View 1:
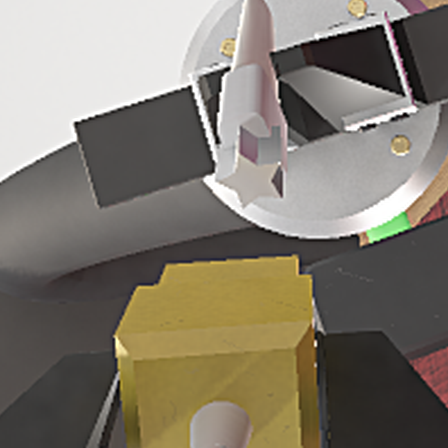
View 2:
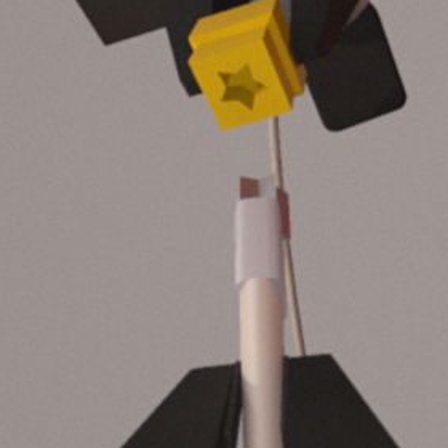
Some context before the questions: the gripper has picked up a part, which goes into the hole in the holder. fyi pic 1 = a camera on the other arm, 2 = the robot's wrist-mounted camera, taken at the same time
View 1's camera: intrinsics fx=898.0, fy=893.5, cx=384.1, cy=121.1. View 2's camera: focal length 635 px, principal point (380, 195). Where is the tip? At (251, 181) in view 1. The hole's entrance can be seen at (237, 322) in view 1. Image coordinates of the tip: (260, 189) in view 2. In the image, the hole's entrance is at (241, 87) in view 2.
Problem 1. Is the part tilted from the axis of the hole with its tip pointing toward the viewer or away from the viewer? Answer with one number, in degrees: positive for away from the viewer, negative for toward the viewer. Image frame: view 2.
-15

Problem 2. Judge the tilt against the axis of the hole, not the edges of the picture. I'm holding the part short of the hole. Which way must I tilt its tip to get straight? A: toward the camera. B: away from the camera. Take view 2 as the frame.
B

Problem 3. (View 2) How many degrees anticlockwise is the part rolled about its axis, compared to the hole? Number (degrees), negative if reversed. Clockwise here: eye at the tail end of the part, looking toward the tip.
-16

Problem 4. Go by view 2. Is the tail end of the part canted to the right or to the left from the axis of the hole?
Right

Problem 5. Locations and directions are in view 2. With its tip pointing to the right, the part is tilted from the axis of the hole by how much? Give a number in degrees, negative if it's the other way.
-10

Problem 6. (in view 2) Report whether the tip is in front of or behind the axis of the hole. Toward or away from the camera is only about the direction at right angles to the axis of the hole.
Behind

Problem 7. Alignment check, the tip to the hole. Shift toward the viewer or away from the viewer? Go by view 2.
Toward

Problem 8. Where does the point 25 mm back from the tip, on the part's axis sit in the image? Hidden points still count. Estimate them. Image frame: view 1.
(255, 99)

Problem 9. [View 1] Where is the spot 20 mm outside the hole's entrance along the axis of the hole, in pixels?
(246, 264)

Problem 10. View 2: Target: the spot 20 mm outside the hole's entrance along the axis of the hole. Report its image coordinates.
(226, 135)

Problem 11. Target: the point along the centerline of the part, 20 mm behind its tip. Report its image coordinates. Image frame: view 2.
(261, 283)

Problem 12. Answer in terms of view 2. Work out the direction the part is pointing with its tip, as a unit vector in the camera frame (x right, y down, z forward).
[-0.13, -0.77, 0.63]

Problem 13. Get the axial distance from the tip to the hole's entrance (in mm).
20.4

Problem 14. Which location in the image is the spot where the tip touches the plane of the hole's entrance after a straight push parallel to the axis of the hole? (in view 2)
(270, 135)

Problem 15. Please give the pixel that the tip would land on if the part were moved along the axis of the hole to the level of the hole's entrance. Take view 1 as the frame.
(243, 227)

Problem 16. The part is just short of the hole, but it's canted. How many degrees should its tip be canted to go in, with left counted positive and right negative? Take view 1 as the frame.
+4°

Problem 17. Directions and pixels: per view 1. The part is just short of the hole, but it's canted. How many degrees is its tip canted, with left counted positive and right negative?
-4°

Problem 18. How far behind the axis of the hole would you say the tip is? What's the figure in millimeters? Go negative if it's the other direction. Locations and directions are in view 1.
-11.9

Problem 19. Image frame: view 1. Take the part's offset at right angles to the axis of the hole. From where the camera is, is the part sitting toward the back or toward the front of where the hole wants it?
front

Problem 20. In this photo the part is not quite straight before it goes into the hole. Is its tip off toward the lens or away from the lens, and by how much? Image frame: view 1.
Away from the lens, 17°

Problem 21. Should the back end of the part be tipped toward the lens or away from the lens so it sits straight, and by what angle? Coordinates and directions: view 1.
Away from the lens, 17°
